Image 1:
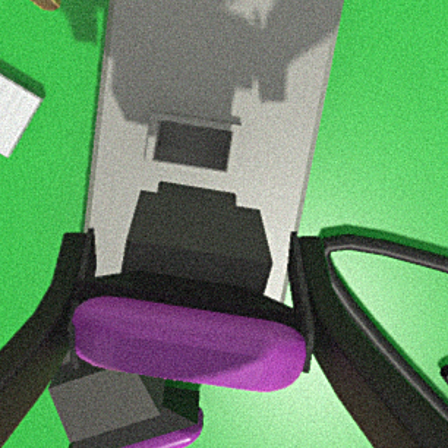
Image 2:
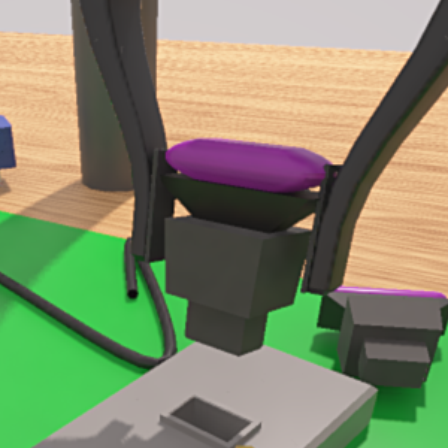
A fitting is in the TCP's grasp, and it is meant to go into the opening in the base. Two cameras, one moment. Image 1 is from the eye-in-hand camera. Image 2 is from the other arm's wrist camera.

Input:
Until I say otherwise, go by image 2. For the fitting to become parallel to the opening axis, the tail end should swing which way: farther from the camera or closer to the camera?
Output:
Closer
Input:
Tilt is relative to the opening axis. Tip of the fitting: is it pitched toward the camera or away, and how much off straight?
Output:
Toward, 11°
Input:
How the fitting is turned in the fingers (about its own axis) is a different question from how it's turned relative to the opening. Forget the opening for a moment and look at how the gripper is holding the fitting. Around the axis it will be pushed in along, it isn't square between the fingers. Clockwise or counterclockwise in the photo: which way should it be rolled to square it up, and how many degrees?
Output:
counterclockwise, 10 degrees
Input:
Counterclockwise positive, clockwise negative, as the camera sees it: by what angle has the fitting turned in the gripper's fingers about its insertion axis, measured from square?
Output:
-10°
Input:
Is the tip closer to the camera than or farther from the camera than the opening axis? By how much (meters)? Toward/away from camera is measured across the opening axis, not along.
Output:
0.009 m farther
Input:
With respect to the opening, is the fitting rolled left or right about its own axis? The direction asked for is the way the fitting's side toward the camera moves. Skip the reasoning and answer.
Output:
Left
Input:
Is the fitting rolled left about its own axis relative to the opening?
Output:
Yes
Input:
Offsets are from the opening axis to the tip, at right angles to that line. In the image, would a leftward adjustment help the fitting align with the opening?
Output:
Yes
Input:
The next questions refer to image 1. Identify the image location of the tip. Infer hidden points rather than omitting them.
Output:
(193, 203)
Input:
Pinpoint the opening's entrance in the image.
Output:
(192, 146)
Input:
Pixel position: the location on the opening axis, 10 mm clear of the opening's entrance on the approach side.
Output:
(190, 157)
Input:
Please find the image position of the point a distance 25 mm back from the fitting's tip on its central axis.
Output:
(191, 262)
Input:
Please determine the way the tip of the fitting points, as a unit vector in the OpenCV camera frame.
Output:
[0.03, -0.43, 0.90]
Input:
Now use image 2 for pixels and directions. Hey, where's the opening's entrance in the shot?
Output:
(210, 417)
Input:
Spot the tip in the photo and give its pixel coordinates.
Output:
(222, 343)
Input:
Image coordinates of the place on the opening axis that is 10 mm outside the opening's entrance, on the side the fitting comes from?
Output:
(211, 392)
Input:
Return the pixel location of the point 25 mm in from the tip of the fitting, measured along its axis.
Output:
(233, 262)
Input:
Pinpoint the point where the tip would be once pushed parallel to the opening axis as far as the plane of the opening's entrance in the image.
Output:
(218, 402)
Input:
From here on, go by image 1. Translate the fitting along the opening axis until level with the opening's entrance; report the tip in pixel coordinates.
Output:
(198, 173)
